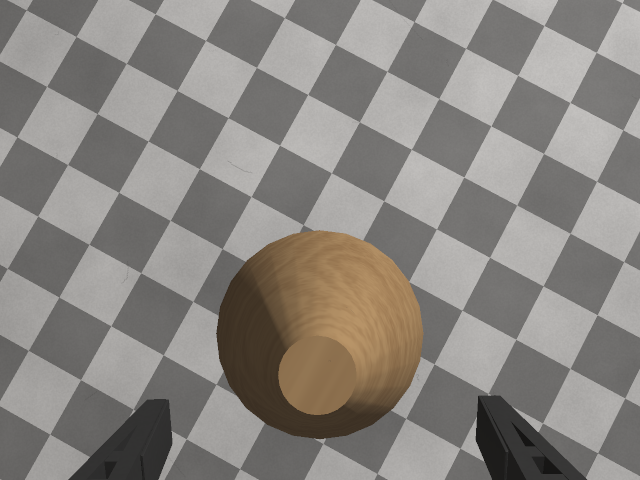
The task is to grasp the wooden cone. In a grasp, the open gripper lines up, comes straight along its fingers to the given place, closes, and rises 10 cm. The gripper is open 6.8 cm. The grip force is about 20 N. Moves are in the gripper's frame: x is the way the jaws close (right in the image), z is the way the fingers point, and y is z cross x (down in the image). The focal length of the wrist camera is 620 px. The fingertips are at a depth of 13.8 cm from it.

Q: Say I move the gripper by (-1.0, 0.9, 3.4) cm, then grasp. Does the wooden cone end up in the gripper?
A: Yes.

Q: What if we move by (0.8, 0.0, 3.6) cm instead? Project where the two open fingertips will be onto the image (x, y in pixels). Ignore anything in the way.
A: (227, 351) and (472, 348)

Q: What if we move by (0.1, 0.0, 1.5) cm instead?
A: (190, 388) and (467, 385)
